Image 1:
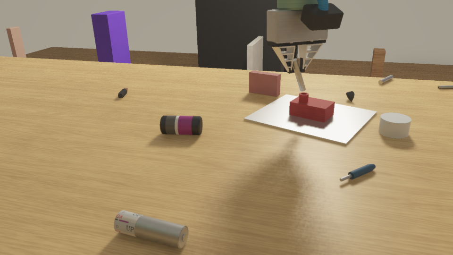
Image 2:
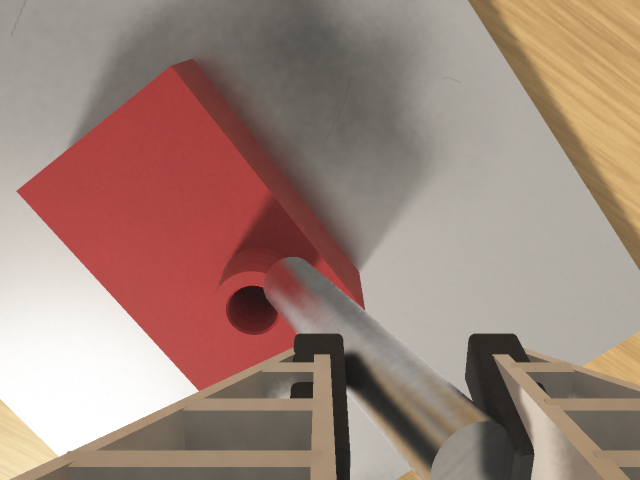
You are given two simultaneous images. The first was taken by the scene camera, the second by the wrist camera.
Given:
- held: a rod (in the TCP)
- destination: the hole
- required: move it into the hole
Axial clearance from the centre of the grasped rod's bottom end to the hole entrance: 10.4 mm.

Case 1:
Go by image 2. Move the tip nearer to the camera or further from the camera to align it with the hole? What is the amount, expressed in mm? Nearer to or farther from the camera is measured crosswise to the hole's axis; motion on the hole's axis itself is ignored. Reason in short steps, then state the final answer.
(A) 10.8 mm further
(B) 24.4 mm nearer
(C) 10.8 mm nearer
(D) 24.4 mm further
Image 2: tip at (290,283), hole at (253,309)
Image 1: tip at (303,89), hole at (303,93)
Let g be the gap along the axis, d the offset away from image 2's camera, and s the offset to the right in image 2
s ≈ 5.7 mm
In image 2 it looks -5.7 mm out along the axis: 0.42 g + 0.91 d - 0.05 s = -5.7
In image 1 it looks 6.2 mm out along the axis: 0.95 g + 0.29 d - 0.1 s = 6.2
Solving: g = 10.4 mm, d = -10.8 mm
Answer: A
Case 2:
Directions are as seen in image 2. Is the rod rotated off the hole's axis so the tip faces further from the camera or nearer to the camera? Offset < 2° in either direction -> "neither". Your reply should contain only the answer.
Further
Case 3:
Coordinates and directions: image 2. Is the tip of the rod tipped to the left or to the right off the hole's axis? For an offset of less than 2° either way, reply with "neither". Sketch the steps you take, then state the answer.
Tip at (290,283)
50 mm back along its center line: (444,436)
If it were straight, that would be at (269,470)
The difference has a component of 169.5 px to the right
At about 9.65 px/mm, that's 169.5 / 9.65 = 17.6 mm
Its back end leans asin(17.6 / 50) = 21° that way, so its tip points to the left
Answer: Left
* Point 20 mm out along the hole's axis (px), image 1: (304,82)
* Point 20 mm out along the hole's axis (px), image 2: (241,360)
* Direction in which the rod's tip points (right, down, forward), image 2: [-0.36, -0.26, 0.89]
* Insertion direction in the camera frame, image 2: [0.00, -0.32, 0.95]
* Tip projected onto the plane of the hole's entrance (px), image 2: (292,262)
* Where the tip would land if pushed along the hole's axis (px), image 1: (302,96)
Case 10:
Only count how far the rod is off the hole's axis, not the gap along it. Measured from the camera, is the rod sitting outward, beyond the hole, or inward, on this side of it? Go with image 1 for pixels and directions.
Inward
